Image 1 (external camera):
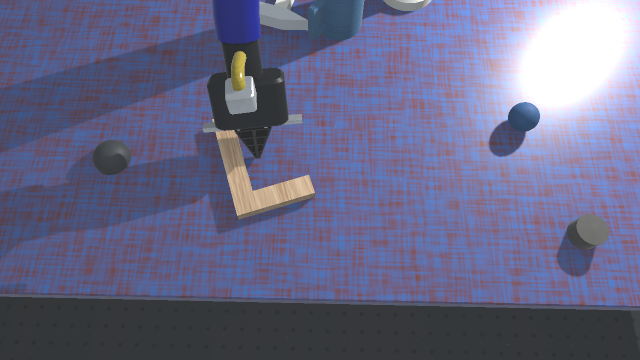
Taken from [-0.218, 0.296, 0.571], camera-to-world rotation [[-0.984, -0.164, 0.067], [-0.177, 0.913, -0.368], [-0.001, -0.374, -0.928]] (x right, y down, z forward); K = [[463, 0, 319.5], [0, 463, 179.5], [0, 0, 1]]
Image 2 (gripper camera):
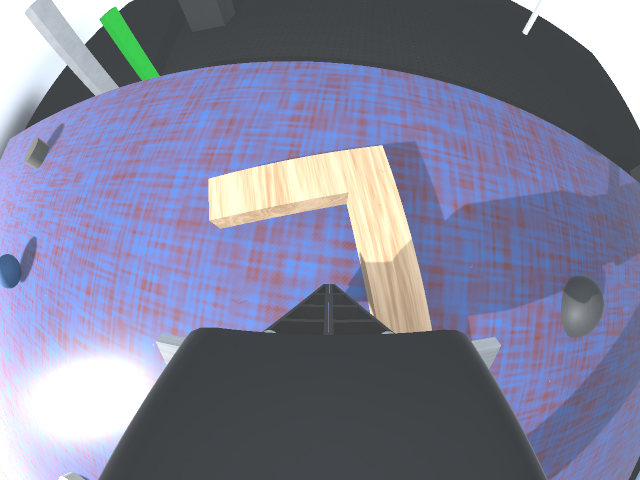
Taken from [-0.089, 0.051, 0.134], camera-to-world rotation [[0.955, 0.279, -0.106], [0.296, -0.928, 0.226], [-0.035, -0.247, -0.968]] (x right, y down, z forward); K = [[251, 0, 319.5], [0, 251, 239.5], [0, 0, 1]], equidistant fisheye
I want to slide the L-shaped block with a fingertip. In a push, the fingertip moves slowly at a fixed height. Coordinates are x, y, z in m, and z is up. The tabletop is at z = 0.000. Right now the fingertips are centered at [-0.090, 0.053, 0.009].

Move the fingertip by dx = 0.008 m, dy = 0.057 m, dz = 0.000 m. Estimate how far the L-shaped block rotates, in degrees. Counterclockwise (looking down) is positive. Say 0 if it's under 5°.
0

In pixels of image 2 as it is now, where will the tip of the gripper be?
[372, 198]

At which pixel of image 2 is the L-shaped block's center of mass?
[349, 244]

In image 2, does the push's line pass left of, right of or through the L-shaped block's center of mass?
Through it
